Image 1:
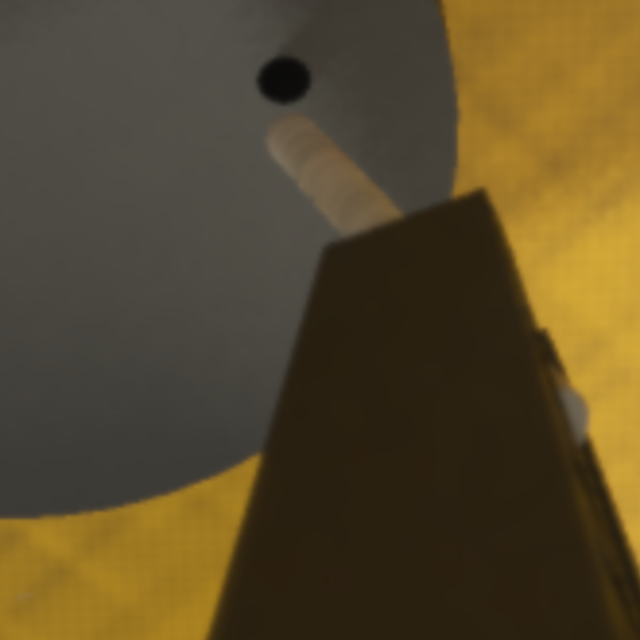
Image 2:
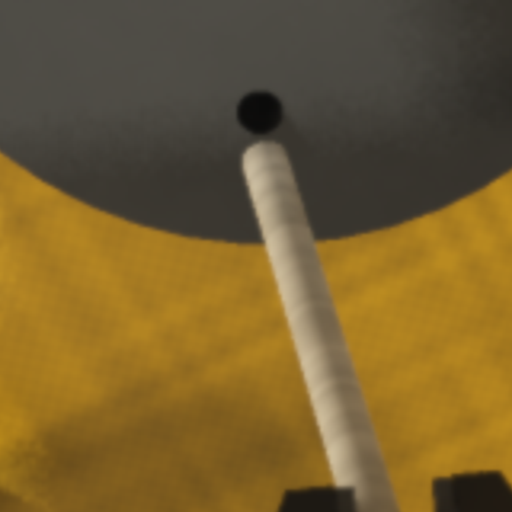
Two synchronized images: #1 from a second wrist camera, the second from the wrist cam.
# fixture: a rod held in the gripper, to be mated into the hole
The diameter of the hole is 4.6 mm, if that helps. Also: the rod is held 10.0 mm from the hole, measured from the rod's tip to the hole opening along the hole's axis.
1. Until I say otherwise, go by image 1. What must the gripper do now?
Swing the rod's tail end 13.1° left and 14.7° to the far side, pivoting on its tip. Then push it straight in.
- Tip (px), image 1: [290, 137]
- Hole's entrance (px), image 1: [284, 80]
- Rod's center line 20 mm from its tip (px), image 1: [355, 207]
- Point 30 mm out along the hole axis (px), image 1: [290, 279]
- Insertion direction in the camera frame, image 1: [-0.07, -0.42, 0.90]
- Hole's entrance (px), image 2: [260, 112]
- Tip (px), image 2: [264, 157]
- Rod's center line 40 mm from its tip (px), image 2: [363, 483]
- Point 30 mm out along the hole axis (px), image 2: [265, 247]
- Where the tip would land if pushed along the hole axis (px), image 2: [262, 116]
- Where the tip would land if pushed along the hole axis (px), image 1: [288, 77]
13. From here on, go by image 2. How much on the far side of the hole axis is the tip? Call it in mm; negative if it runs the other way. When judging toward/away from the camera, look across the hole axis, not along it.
0.5
